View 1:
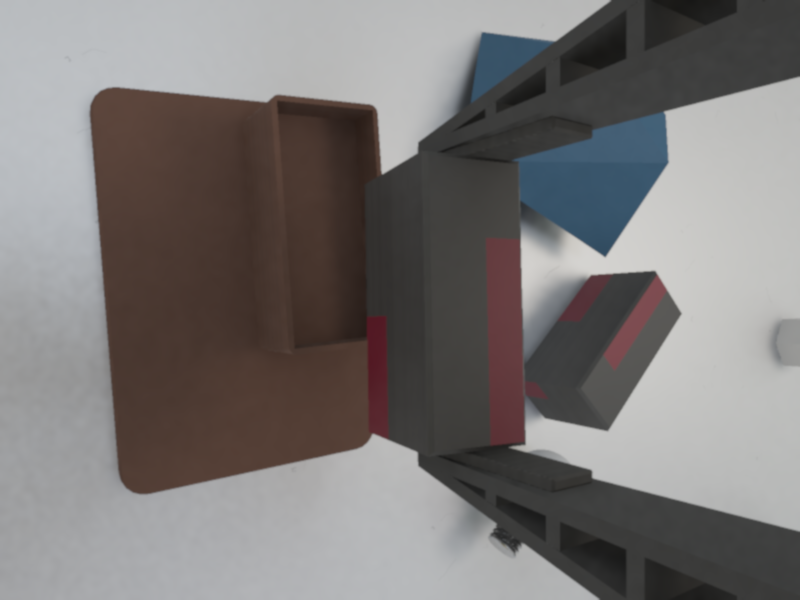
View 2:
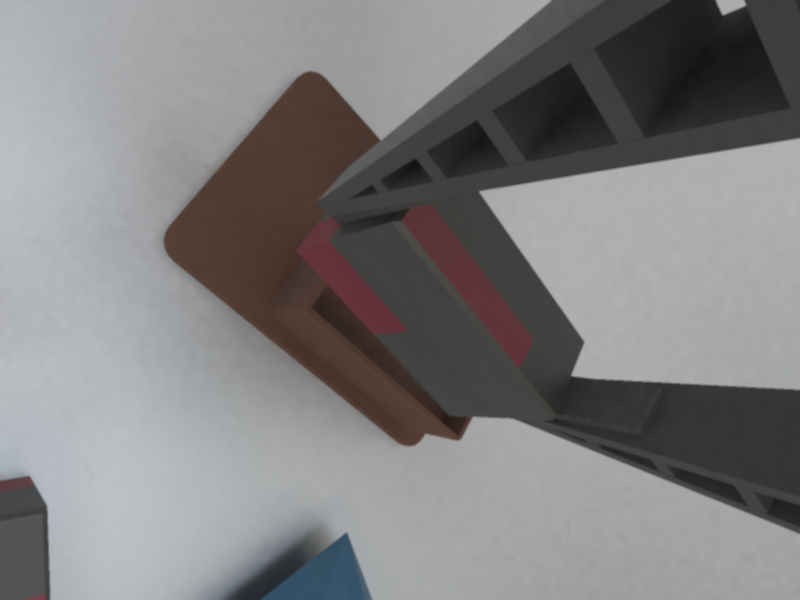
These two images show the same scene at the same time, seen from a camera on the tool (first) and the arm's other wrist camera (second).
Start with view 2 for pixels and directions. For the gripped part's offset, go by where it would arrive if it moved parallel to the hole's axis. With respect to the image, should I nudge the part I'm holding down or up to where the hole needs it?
down

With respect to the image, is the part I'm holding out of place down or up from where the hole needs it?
up

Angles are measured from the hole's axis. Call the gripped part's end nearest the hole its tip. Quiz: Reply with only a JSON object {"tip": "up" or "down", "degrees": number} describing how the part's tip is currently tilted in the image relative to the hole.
{"tip": "down", "degrees": 4}

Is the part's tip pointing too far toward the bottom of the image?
Yes

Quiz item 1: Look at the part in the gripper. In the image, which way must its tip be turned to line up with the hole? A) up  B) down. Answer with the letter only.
A

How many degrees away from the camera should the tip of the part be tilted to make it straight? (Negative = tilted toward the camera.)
6°

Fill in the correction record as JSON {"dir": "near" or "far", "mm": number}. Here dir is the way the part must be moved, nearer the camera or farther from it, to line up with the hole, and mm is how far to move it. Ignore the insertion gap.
{"dir": "far", "mm": 23}

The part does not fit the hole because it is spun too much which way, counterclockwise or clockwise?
clockwise
